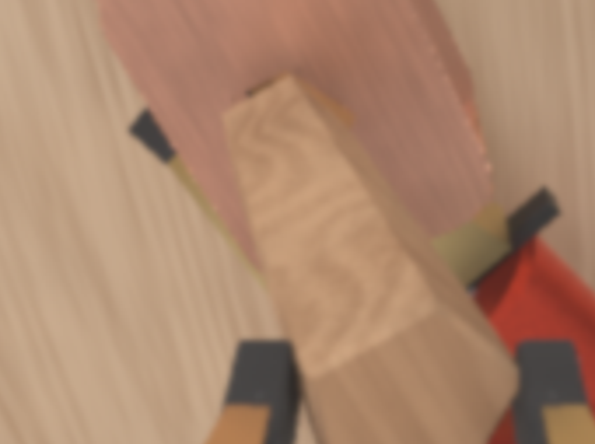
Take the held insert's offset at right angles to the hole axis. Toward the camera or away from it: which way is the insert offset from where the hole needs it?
Toward

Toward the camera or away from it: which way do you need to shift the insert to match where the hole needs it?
Away

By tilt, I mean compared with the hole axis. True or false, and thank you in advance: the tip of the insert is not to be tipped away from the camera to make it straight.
True

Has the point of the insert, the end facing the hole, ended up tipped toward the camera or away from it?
Away from it

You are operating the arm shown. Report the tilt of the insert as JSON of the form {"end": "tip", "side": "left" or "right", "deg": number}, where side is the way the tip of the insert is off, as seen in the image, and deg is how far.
{"end": "tip", "side": "left", "deg": 11.5}

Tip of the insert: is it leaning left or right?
Left.

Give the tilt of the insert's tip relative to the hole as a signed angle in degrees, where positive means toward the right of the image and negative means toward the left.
-11.5°

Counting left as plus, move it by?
-2 mm
